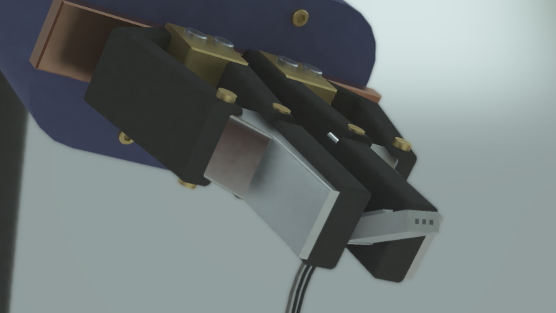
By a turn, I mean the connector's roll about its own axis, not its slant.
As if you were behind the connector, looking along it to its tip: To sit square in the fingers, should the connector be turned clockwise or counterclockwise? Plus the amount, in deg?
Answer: 7 degrees counterclockwise
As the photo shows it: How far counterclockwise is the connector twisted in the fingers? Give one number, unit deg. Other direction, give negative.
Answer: 7
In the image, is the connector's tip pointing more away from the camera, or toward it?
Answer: Toward
